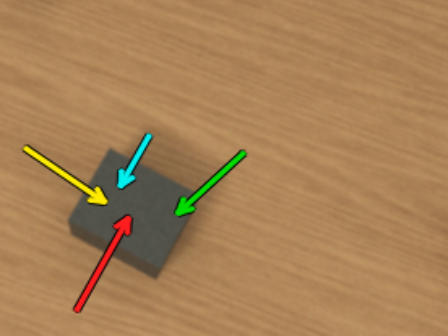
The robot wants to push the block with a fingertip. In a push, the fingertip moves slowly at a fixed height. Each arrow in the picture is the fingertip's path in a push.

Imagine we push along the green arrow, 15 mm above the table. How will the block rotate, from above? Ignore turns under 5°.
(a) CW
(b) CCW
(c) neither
a
